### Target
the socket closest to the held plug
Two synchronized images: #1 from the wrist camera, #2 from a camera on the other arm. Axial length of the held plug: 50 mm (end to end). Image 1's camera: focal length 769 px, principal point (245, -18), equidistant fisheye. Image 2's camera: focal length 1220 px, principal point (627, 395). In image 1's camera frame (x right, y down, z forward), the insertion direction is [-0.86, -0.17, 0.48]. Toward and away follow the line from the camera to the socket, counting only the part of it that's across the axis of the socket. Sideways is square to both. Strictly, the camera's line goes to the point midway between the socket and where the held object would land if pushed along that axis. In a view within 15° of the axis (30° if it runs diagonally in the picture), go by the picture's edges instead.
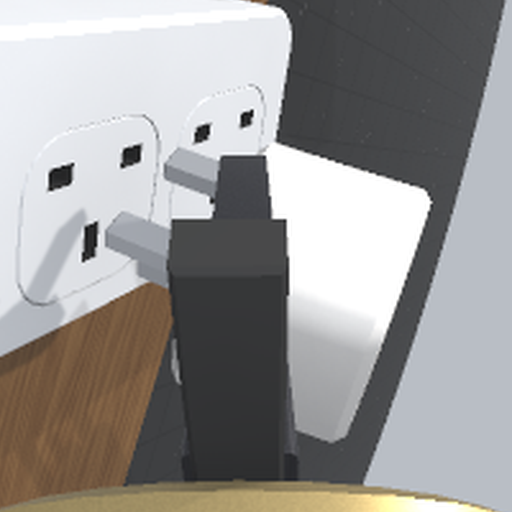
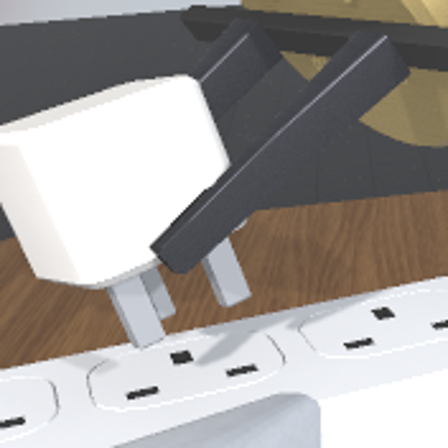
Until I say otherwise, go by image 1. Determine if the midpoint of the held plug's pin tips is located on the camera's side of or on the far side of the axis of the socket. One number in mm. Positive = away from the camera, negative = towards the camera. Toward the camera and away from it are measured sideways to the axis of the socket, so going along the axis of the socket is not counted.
0
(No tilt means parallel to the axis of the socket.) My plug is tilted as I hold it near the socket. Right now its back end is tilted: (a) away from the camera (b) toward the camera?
a
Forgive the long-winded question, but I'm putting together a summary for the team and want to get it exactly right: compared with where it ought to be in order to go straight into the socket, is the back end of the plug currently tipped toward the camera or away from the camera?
Away
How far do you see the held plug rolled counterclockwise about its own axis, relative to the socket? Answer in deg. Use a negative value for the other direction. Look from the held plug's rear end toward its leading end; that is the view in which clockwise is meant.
+19
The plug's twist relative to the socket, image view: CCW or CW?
CCW
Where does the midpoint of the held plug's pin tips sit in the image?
(141, 229)
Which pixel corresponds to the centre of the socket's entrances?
(93, 209)
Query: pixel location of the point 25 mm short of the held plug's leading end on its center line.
(260, 275)
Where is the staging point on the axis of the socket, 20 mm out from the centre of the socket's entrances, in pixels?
(174, 243)
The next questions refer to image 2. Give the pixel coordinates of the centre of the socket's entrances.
(186, 367)
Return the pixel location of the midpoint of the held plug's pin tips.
(176, 318)
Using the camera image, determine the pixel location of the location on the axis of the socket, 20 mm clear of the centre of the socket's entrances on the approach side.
(168, 287)
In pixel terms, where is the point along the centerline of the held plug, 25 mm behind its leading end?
(131, 216)
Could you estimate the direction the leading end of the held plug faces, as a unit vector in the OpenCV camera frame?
[0.25, 0.88, 0.40]
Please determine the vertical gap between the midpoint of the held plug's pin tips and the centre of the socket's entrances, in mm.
12
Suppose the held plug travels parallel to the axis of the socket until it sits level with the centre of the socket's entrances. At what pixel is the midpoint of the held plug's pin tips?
(187, 367)
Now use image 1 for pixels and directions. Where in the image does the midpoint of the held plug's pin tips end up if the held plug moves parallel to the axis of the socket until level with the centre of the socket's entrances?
(93, 208)
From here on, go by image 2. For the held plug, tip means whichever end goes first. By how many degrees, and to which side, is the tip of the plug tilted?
10° to the right
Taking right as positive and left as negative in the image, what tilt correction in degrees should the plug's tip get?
-10°
